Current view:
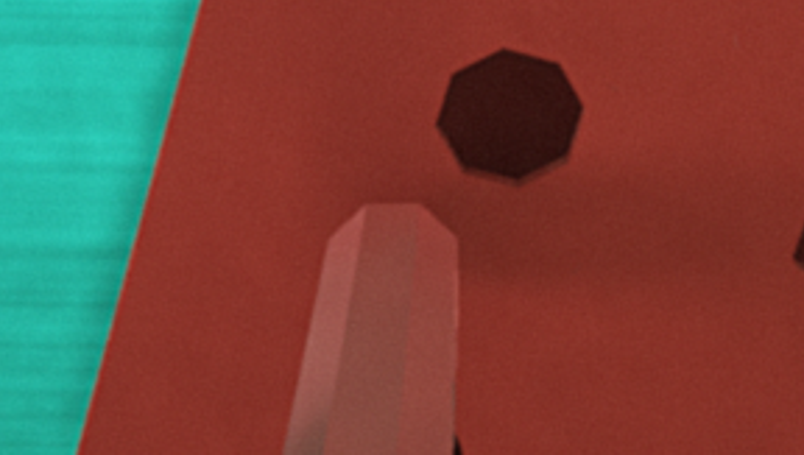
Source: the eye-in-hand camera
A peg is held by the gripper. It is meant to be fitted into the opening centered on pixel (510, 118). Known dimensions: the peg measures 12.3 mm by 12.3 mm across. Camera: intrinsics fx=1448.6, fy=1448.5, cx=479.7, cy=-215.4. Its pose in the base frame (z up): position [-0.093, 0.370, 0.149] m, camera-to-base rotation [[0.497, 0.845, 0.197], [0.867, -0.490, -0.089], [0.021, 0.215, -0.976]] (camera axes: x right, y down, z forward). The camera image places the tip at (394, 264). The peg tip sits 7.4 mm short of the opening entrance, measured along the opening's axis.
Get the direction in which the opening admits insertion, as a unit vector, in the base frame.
[0.00, 0.00, -1.00]
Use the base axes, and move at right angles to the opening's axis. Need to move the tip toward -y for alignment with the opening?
No
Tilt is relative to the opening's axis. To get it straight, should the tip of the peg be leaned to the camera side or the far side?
Lean it 2° to the camera side.
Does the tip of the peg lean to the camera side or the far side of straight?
It leans to the far side, by 2°.
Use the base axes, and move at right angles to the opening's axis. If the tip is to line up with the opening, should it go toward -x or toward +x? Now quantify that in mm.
4.2 mm -x
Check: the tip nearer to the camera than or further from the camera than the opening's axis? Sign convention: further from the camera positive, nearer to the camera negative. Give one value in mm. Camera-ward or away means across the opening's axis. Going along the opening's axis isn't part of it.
11.4
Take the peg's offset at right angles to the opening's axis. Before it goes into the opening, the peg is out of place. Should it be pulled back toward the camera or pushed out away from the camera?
Pulled back
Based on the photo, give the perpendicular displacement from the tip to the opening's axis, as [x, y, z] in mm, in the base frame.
[-4.2, 15.6, 0.0]
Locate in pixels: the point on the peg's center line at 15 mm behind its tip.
(383, 353)
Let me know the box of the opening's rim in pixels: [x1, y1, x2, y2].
[437, 50, 583, 185]
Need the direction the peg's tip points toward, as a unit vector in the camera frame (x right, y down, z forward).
[0.00, -0.18, 0.98]
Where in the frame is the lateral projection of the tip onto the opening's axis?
(513, 153)
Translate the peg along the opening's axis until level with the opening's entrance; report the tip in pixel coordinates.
(396, 224)
